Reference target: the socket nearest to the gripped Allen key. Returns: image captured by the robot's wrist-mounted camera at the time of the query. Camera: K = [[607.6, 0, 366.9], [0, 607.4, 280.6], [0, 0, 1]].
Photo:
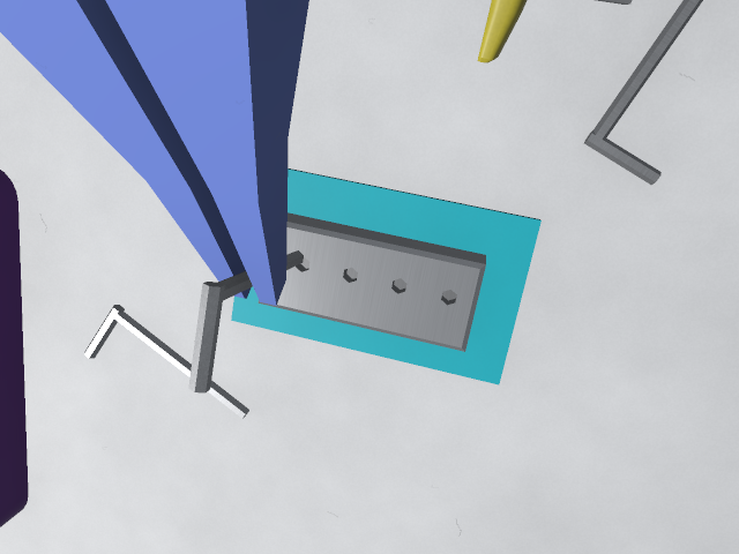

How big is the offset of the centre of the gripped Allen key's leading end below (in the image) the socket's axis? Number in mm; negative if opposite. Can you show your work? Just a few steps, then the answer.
Leading end at [297, 257], socket at [302, 264]
Gap along the axis ≈ 0.3 mm
Pushed straight in, it lands at [297, 257]
Its miss has a component of 6.9 px toward the top of the picture
Scale that way ≈ 2.88 px/mm
Offset = 6.9 / 2.88 = 2.4 mm
=> -2.4

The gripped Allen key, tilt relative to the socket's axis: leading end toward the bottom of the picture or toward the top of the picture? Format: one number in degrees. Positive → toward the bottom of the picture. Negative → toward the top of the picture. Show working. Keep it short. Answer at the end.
Leading end at [297, 257]
50 mm back along its center line: [241, 282]
If it were straight, that would be at [242, 291]
The difference has a component of 9.6 px toward the top of the picture
At about 3.72 px/mm, that's 9.6 / 3.72 = 2.6 mm
Its back end leans asin(2.6 / 50) = 3° that way, so its leading end points toward the bottom of the picture
=> 3

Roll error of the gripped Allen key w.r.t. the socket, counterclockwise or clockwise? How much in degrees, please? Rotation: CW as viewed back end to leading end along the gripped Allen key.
0 deg

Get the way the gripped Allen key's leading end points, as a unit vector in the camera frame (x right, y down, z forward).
[0.18, -0.17, 0.97]
